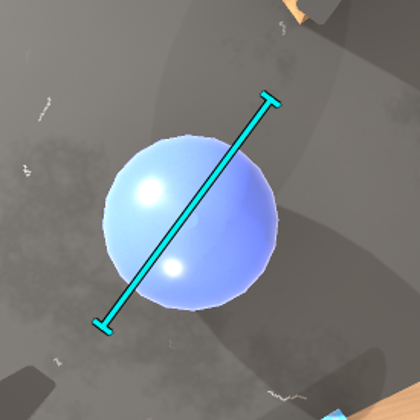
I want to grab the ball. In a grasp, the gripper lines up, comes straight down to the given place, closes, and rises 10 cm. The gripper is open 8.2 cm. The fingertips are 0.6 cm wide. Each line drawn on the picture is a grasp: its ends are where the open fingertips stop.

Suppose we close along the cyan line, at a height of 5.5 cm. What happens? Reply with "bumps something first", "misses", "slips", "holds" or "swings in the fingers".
slips
